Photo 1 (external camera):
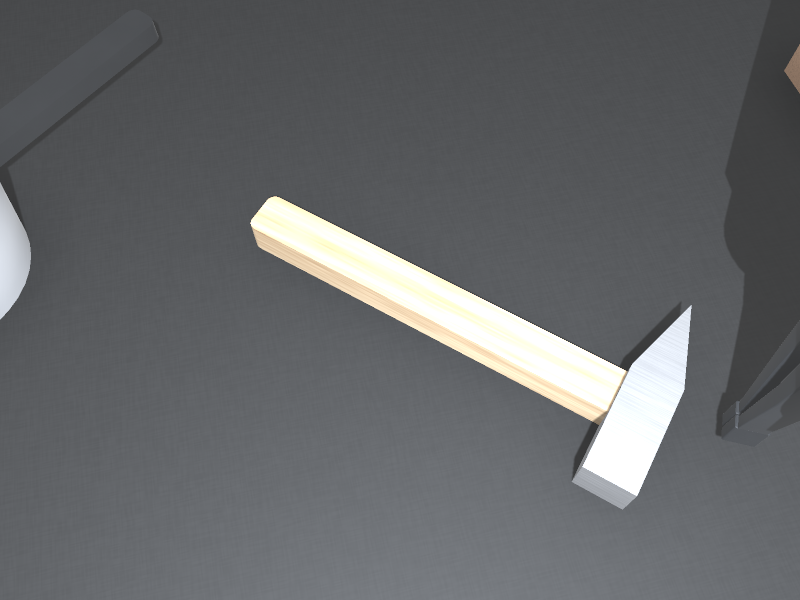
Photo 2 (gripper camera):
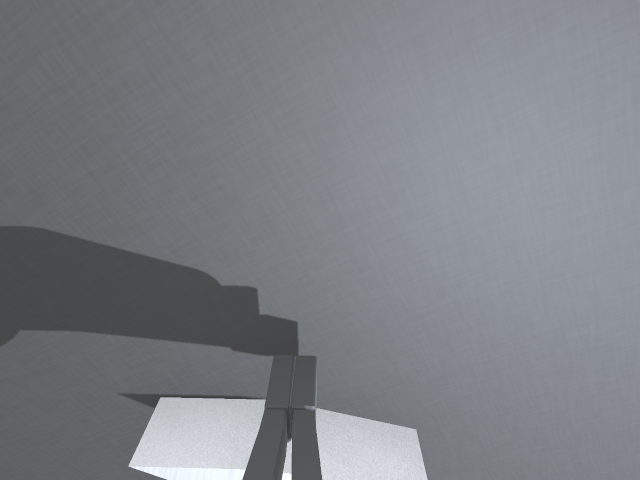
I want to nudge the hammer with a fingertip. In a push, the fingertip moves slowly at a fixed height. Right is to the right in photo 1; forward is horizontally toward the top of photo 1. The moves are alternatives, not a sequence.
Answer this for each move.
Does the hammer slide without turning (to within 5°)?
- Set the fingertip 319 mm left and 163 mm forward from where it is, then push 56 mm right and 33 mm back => Yes
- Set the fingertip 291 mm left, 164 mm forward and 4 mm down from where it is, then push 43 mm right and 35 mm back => Yes
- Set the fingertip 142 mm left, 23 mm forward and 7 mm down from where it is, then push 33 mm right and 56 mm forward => No
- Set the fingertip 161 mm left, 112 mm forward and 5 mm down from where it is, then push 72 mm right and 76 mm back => No
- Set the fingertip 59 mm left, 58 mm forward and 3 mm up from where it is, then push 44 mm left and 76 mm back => No
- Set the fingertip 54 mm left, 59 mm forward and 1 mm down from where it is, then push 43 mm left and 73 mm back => No
